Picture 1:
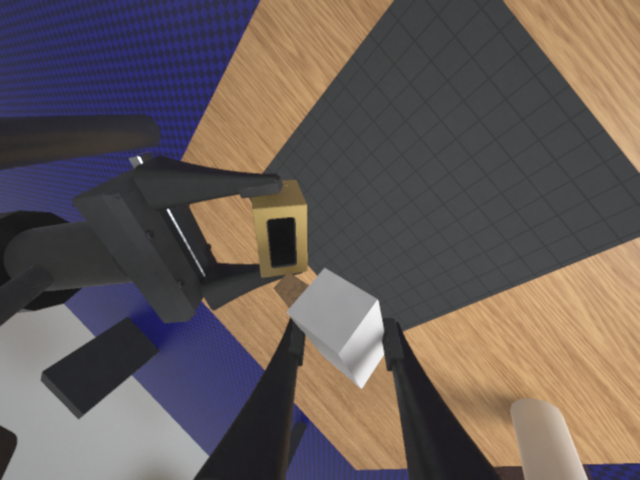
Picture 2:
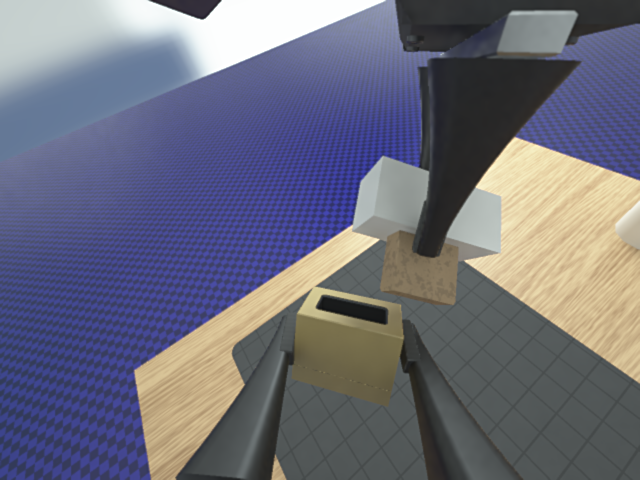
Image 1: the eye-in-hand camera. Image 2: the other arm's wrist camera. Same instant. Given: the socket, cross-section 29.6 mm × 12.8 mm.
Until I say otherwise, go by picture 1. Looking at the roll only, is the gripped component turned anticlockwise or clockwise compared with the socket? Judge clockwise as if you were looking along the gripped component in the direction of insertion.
Anticlockwise
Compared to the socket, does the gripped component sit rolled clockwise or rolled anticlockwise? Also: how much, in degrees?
23° anticlockwise
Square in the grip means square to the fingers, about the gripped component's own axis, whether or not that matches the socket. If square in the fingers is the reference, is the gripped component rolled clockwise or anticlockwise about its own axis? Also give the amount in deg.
24° anticlockwise
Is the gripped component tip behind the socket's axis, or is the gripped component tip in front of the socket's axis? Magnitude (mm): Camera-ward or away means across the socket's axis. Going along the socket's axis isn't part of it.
25.3 mm behind
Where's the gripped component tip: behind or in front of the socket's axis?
Behind
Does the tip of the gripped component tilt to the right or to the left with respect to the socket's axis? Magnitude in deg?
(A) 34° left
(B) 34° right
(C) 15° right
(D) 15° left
A
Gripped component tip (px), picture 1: (289, 292)
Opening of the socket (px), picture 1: (282, 244)
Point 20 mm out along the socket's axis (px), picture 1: (287, 268)
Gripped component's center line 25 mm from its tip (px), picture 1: (323, 317)
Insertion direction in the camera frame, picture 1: [-0.23, -0.54, 0.81]
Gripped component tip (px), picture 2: (416, 298)
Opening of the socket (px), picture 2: (352, 308)
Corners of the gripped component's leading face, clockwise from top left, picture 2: (380, 291), (393, 290), (454, 305), (436, 304)
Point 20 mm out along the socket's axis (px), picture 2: (358, 266)
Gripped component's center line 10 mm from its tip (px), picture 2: (418, 274)
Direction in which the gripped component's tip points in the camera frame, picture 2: [-0.20, 0.94, -0.27]
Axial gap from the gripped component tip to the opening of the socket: 10.5 mm
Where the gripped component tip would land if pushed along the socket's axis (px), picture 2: (411, 319)
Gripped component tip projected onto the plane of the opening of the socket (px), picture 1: (287, 279)
